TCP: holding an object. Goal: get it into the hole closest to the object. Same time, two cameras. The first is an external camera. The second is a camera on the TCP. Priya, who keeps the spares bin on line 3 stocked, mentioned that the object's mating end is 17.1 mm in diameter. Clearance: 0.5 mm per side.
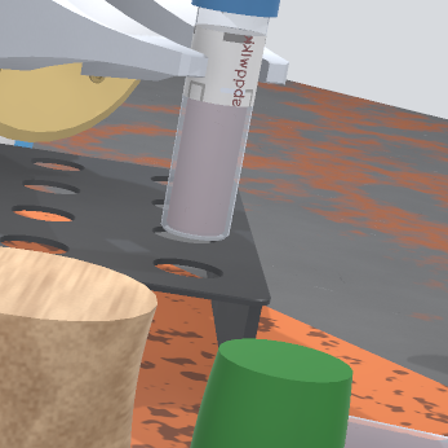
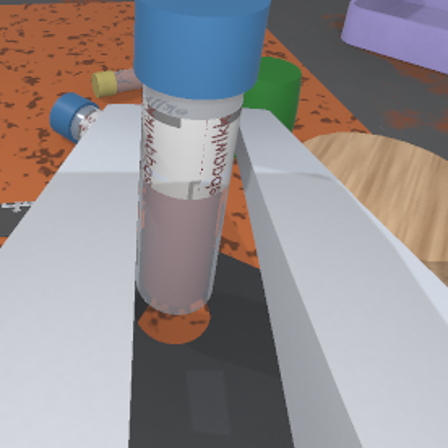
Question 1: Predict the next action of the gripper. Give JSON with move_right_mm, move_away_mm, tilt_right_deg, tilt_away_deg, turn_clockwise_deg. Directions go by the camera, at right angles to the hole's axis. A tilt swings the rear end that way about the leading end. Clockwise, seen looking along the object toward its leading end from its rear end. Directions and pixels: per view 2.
{"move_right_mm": 0.0, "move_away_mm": 0.3, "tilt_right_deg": 0, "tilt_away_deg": 0, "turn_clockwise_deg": 0}
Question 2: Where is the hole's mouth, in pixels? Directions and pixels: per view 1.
(188, 268)
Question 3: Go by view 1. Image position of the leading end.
(194, 232)
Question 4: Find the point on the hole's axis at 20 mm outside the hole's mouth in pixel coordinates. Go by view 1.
(202, 188)
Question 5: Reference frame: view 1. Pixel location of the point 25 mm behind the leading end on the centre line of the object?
(212, 131)
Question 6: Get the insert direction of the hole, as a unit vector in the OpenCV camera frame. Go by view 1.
[-0.13, 0.92, 0.36]
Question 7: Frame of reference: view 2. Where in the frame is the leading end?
(174, 283)
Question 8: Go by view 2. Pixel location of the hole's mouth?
(172, 307)
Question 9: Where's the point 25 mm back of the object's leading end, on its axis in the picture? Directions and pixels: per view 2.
(182, 199)
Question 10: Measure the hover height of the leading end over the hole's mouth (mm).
9.0
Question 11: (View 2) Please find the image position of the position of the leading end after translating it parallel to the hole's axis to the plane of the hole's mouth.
(171, 309)
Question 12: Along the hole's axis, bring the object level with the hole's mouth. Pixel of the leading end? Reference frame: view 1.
(187, 267)
